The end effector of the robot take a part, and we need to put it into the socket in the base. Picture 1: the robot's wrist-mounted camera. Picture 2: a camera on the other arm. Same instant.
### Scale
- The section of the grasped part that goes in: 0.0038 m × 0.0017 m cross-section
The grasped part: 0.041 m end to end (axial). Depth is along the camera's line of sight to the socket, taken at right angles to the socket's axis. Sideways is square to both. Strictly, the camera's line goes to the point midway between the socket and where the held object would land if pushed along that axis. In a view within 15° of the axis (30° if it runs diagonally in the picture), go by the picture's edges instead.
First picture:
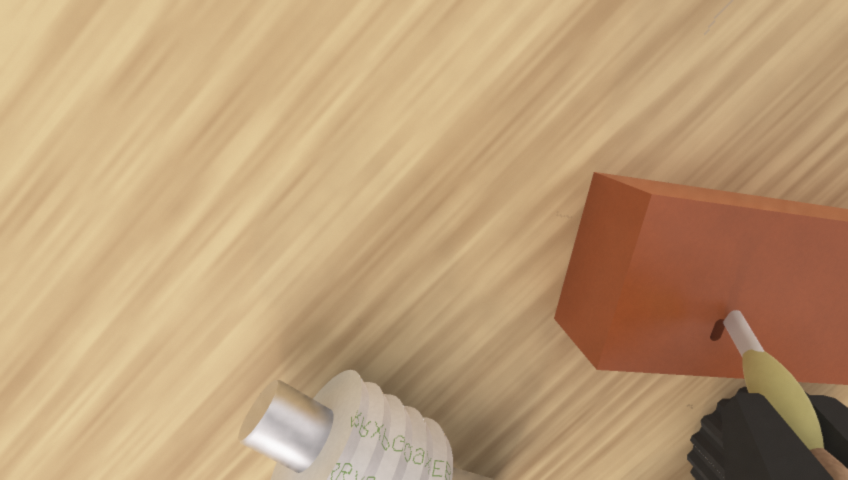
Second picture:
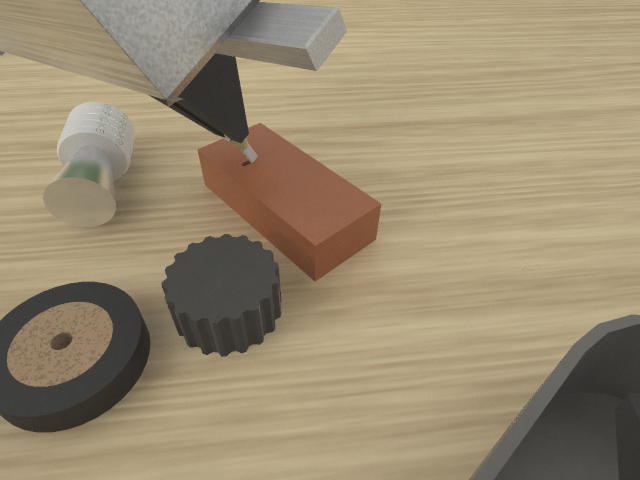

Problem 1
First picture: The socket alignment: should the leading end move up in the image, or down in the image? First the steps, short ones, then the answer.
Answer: Leading end at (731, 317), socket at (718, 330)
Gap along the axis ≈ 0.9 mm
Pushed straight in, it lands at (727, 314)
Its miss has a component of 18.1 px up in the image
Scale that way ≈ 6.1 px/mm
Offset = 18.1 / 6.1 = 3.0 mm
So: down
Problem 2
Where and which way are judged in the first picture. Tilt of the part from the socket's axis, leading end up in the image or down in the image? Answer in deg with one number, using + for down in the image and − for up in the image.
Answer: -25
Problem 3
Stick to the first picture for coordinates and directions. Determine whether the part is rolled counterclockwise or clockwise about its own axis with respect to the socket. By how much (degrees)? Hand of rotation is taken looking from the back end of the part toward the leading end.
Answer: counterclockwise, 10 degrees
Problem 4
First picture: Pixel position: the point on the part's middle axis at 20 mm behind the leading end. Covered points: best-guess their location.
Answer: (801, 437)
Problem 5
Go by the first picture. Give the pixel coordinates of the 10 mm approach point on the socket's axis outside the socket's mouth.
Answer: (767, 364)
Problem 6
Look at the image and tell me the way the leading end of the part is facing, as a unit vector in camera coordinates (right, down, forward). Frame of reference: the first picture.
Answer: [0.03, -0.67, 0.74]
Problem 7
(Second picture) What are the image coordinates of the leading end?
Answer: (253, 159)
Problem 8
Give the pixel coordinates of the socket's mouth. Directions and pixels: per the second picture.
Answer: (246, 163)
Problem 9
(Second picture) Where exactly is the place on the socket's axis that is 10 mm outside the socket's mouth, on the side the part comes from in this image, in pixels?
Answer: (243, 140)
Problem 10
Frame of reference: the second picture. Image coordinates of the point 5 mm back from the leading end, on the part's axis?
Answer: (247, 150)
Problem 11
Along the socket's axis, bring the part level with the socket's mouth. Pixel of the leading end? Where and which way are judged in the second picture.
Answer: (254, 160)
